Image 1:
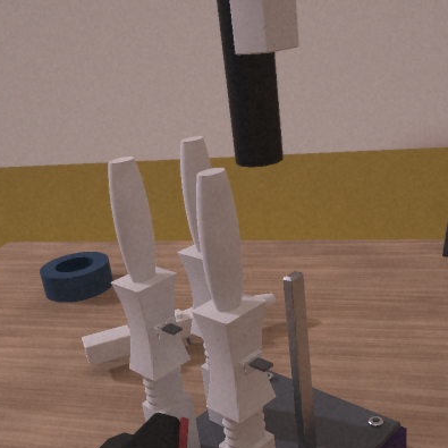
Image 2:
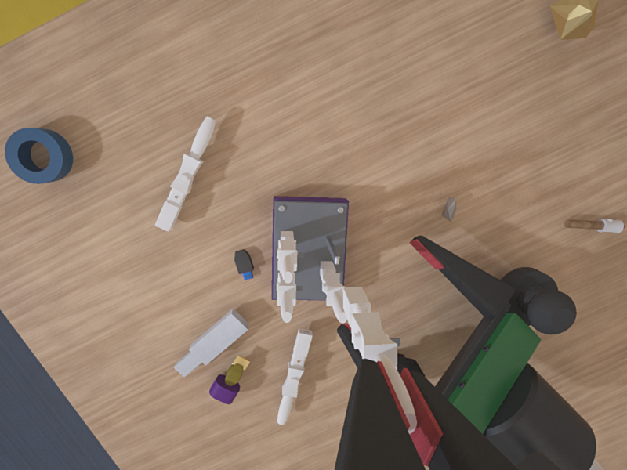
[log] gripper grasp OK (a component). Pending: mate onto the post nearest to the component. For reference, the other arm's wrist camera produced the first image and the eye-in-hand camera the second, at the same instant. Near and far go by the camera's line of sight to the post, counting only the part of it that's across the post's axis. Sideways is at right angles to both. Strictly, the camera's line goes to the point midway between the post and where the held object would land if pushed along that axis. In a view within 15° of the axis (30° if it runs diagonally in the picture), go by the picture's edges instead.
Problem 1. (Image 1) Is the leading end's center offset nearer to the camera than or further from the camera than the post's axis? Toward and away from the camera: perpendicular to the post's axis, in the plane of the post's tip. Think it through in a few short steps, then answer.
Image 1: leading end at (267, 50), post at (292, 274)
Image 2: leading end at (352, 297), post at (337, 260)
Let g be the gap along the axis, d the offset away from image 1's camera, and s the offset to the right in image 1
s ≈ -1.5 mm
In image 1 it looks 50.3 mm out along the axis: 0.91 g + 0.4 d = 50.3
In image 2 it looks 20.4 mm out along the axis: 0.32 g - 0.92 d - 0.24 s = 20.4
Solving: g = 56.2 mm, d = -2.2 mm
Final answer: nearer

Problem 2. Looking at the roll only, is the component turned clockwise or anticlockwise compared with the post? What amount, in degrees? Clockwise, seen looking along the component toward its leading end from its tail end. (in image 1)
anticlockwise, 4°

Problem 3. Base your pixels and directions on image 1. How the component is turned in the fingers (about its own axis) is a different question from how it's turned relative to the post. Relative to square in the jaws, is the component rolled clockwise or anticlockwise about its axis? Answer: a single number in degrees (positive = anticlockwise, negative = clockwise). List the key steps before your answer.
Across its leading end, its midline runs from (250, 51) to (285, 49)
Square in the fingers, that would run from (256, 50) to (279, 50)
So it's rolled about 21° anticlockwise
Final answer: +21
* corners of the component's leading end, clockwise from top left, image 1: (234, 55), (266, 48), (300, 46), (269, 53)
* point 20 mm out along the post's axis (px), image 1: (286, 201)
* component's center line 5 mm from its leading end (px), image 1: (265, 27)
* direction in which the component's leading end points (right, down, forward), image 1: [0.11, 0.91, 0.40]
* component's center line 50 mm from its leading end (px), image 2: (374, 346)
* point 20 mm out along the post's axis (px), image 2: (341, 270)
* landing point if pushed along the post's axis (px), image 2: (338, 264)
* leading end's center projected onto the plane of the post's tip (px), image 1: (287, 278)

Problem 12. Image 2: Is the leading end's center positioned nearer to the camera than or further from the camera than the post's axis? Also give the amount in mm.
further, 2.6 mm

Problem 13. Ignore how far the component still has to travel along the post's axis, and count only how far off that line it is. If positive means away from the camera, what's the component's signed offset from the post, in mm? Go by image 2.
+2.6 mm
